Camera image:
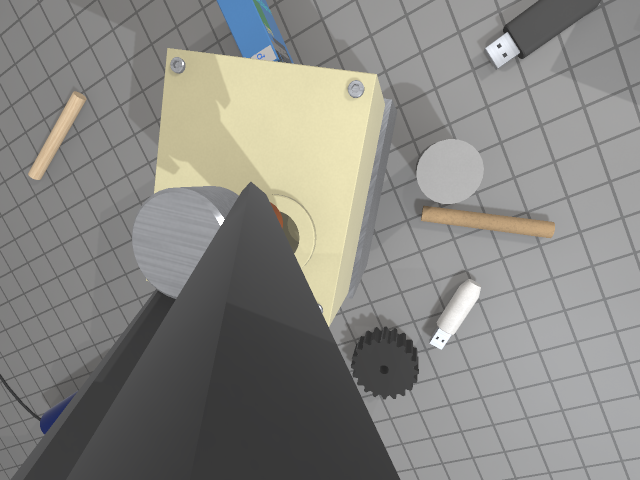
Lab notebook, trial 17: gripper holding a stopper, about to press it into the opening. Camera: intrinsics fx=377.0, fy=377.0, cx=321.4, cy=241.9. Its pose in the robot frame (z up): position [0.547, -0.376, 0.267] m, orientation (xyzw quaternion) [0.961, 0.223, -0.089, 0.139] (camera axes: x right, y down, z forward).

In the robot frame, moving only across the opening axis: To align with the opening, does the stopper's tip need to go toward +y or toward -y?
-y

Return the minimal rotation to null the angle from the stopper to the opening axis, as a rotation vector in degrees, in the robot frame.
[-2, 1, 0]

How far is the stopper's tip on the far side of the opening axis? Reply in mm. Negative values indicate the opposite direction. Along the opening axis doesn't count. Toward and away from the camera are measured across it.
+0.5

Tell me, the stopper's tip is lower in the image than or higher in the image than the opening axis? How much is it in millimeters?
higher, 5.9 mm

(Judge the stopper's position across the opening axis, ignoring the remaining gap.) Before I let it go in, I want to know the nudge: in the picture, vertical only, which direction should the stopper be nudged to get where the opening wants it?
Down
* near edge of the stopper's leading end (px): [281, 216]

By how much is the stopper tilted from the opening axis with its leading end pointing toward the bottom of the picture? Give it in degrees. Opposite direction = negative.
-0.7
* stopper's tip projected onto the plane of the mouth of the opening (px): [267, 221]
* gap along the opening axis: 4.9 mm
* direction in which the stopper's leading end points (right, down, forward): [0.26, -0.17, 0.95]

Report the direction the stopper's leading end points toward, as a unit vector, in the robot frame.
[0.05, -0.04, -1.00]
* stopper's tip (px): [261, 222]

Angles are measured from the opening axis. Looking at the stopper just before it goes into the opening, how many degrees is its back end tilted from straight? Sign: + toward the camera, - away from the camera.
-2.5°
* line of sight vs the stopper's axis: 24.8°
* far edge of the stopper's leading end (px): [242, 228]
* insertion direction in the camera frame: [0.22, -0.14, 0.97]
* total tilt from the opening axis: 2.6°
